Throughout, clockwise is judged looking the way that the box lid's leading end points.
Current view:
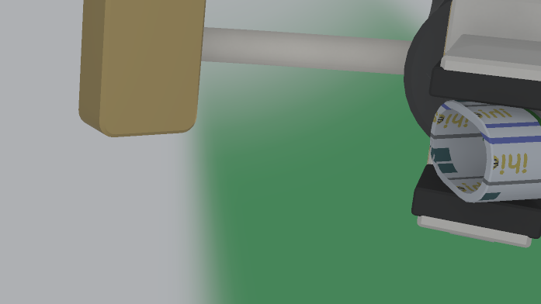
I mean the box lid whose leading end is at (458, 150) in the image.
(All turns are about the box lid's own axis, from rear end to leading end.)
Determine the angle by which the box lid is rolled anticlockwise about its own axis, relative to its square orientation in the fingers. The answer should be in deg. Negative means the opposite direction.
11
